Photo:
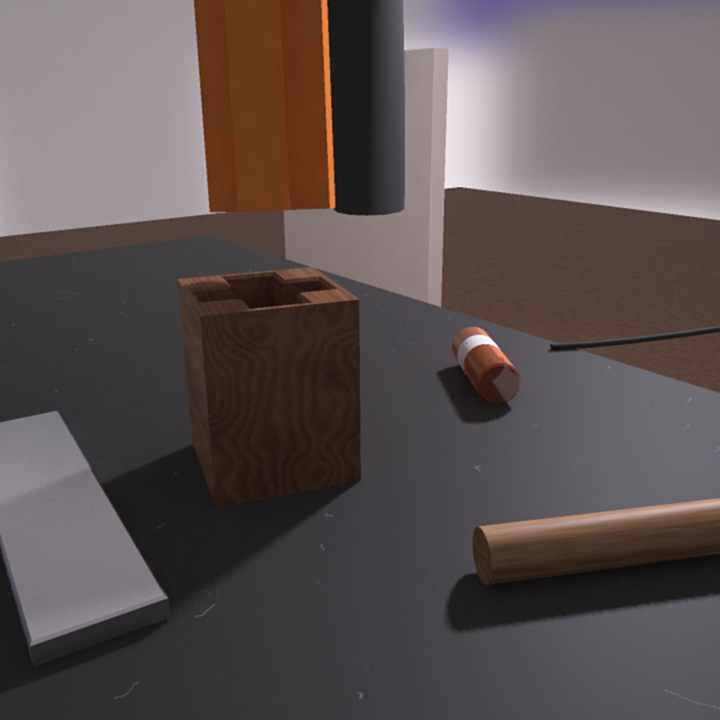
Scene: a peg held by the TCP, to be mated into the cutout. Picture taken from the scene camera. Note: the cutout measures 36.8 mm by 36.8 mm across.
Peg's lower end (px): (273, 210)
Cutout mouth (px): (263, 288)
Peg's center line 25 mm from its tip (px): (268, 119)
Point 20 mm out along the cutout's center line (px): (259, 216)
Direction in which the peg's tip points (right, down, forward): [0.03, 0.98, 0.21]
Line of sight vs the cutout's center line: 75.9 degrees
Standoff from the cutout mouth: 19.9 mm
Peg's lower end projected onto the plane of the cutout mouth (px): (276, 278)

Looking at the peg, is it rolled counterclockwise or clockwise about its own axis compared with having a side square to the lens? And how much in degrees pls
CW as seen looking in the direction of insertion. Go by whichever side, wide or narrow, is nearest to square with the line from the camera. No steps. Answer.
11.5 degrees clockwise

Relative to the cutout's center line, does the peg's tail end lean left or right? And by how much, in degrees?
0.5 degrees left

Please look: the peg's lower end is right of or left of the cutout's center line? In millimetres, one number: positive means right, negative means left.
4.0

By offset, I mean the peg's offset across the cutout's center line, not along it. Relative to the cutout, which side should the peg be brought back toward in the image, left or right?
Left

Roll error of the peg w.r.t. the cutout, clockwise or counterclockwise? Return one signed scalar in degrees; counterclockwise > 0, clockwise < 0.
-25.3

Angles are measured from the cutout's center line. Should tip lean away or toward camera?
away

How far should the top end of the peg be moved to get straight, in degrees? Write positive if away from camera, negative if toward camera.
-7.6°

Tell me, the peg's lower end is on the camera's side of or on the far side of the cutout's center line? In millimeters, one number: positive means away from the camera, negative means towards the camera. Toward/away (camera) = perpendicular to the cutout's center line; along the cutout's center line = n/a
12.1
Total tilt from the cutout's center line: 7.6 degrees
